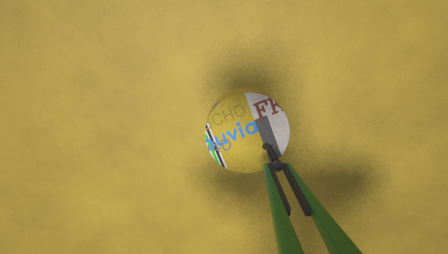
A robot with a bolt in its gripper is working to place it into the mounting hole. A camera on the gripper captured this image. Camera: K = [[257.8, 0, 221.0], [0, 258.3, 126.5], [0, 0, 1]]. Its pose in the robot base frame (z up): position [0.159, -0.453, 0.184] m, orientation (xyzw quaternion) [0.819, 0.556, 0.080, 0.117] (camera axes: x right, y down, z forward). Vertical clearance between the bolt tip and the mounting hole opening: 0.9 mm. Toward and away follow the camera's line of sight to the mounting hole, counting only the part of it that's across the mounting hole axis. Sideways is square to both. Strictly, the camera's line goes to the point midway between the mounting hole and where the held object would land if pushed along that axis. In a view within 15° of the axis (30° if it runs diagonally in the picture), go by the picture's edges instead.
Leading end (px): (268, 146)
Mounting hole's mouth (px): (266, 146)
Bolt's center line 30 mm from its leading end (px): (278, 166)
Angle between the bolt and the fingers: 0.0°
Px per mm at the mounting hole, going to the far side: 1.4
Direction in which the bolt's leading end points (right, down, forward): [0.00, -0.30, 0.96]
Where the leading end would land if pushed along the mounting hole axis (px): (268, 146)
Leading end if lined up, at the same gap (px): (266, 146)
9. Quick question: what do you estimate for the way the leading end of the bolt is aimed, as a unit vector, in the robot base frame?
[-0.01, 0.01, -1.00]
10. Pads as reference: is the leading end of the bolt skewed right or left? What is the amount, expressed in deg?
0.0°
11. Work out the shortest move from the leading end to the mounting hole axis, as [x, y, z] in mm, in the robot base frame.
[-0.6, -1.6, 0.0]
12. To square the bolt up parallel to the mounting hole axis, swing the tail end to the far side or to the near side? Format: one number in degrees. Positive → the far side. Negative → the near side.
-0.8
